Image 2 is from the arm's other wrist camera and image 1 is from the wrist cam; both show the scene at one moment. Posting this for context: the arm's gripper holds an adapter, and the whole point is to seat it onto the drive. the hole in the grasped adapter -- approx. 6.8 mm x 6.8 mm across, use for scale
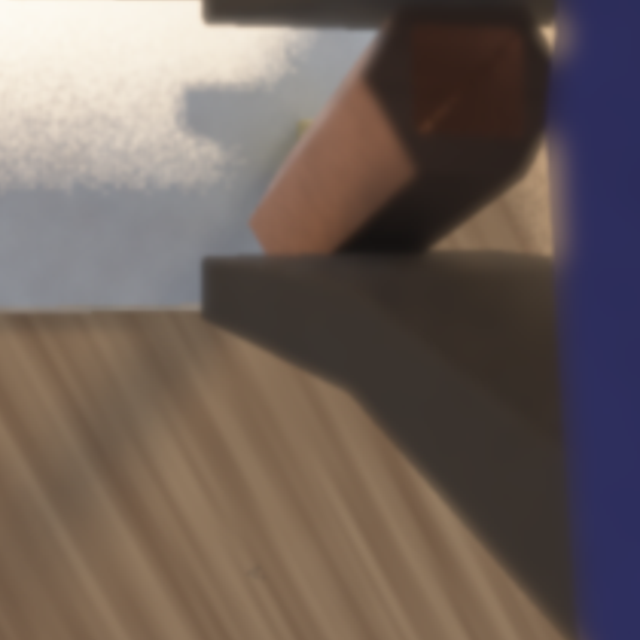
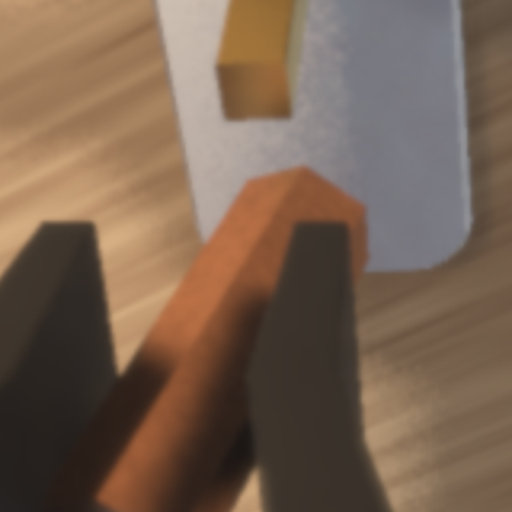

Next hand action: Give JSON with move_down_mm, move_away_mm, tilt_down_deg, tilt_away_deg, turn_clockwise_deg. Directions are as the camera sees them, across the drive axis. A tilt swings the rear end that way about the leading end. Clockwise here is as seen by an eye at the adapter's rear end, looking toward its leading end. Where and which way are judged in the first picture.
{"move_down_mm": -6.9, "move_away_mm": 8.1, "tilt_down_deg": 17, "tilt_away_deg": 6, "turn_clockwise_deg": -3}
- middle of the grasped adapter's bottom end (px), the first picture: (326, 226)
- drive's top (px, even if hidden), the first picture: (419, 167)
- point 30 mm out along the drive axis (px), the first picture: (542, 192)
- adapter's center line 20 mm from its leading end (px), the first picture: (385, 166)
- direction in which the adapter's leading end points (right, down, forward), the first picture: [-0.13, 0.24, 0.96]
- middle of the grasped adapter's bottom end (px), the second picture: (309, 218)
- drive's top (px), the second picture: (254, 92)
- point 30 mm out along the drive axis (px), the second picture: (215, 318)
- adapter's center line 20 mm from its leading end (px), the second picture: (219, 369)
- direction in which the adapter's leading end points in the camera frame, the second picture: [0.28, -0.66, 0.70]
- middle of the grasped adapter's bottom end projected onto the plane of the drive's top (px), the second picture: (315, 175)
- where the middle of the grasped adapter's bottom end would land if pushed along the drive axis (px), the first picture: (309, 220)

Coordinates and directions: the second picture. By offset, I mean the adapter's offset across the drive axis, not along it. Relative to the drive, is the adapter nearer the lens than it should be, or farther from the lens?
Farther

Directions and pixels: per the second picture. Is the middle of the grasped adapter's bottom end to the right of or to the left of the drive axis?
right

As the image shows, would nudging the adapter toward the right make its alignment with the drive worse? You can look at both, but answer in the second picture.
Yes
